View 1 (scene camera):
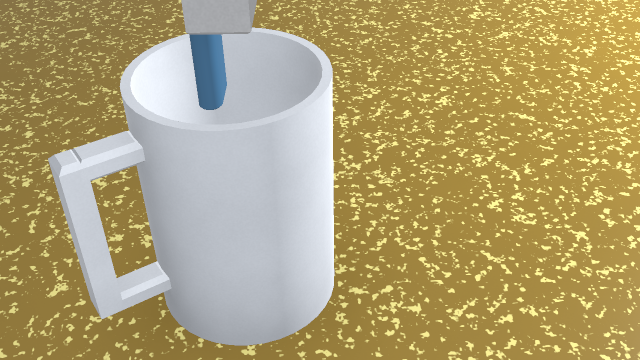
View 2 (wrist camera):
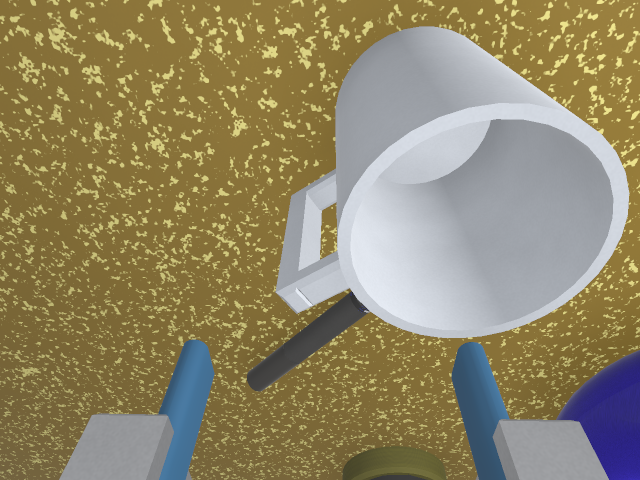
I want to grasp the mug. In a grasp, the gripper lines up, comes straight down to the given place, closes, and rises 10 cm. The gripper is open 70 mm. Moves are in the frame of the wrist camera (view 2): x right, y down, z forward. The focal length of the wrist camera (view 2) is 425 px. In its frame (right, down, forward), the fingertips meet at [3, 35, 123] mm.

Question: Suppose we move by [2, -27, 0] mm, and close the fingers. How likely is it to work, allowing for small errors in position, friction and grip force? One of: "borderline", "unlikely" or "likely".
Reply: borderline

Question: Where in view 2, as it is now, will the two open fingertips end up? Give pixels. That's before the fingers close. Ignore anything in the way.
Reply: [217, 267] and [459, 268]

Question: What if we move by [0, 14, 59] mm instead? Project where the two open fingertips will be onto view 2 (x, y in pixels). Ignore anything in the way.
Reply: [246, 352] and [410, 354]

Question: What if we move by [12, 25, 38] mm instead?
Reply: [269, 395] and [454, 398]

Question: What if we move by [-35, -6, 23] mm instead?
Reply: [127, 323] and [329, 325]

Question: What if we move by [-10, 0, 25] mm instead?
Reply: [201, 339] and [402, 341]

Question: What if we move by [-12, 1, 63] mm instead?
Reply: [221, 322] and [381, 323]

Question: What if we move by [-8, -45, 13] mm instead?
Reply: [198, 209] and [417, 209]

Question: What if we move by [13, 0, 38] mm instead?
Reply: [272, 331] and [457, 332]
